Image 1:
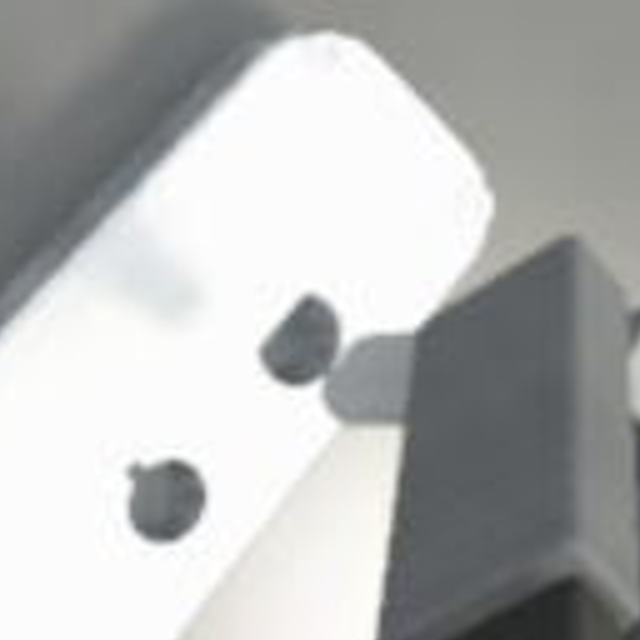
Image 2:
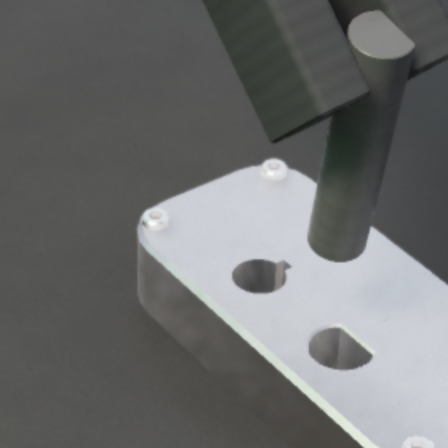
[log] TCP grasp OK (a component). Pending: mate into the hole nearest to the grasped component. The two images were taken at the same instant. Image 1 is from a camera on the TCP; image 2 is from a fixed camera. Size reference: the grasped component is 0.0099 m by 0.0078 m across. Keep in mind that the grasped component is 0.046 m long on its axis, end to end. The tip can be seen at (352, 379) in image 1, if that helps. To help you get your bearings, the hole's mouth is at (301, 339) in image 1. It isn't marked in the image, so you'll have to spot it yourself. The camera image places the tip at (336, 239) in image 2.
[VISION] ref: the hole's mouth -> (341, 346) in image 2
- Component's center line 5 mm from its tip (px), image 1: (380, 377)
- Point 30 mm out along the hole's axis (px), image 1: (410, 360)
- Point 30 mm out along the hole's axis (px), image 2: (354, 205)
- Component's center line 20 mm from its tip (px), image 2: (355, 157)
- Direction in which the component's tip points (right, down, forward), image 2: [-0.05, 0.59, 0.80]
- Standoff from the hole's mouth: 20.8 mm
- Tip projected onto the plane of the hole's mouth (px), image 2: (328, 334)
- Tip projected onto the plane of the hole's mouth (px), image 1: (280, 362)
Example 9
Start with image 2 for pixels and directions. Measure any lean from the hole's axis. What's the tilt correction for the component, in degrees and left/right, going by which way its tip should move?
5° right
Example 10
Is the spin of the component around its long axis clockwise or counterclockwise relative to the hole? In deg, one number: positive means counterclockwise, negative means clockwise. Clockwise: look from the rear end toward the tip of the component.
-1
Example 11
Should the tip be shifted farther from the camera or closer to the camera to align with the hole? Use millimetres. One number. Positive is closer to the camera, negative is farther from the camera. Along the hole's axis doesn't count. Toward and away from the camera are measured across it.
+2.7
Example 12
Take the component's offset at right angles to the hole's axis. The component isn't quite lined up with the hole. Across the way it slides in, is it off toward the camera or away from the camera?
away
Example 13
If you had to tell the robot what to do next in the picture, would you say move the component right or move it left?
I'd say move it right.
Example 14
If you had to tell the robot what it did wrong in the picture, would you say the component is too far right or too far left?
I'd say it's too far left.
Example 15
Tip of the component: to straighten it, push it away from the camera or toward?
Toward
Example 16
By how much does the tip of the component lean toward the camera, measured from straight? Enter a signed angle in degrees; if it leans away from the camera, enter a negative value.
-12°
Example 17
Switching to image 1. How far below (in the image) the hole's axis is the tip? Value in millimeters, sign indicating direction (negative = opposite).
+3.1
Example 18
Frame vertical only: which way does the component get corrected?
Toward the top
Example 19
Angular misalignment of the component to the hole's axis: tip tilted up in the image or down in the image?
Down
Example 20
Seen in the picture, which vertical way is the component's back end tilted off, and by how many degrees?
Up, 9°
